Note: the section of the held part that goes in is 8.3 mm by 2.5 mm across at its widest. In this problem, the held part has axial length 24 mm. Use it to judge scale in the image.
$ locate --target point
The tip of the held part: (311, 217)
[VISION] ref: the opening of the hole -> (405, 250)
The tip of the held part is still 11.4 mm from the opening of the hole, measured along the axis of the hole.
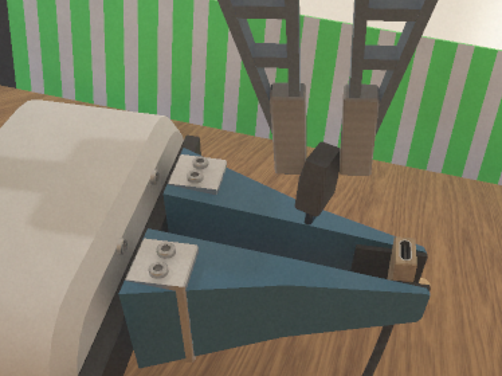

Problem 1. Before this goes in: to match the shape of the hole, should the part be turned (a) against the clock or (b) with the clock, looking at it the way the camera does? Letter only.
a

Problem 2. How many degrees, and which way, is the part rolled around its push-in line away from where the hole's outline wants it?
18° clockwise.

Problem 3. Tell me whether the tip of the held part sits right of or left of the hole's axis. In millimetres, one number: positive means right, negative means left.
-30.9

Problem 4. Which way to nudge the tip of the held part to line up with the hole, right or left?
right

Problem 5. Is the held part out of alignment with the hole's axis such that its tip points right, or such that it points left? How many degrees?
7 deg left

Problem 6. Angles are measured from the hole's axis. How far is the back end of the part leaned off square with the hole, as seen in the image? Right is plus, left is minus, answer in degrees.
7°

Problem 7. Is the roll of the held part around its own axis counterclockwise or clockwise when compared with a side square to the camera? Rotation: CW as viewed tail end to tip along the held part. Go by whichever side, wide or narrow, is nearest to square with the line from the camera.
clockwise

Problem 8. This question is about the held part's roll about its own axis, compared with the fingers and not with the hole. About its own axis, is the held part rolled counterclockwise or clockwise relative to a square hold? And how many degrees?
22 deg clockwise

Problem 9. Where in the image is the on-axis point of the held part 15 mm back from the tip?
(318, 179)

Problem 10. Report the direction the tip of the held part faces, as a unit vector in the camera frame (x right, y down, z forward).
[-0.15, 0.68, 0.72]

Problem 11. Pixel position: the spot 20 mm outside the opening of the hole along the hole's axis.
(414, 202)

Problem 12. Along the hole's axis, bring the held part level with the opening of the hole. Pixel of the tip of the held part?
(311, 243)

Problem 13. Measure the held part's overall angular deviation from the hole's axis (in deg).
7
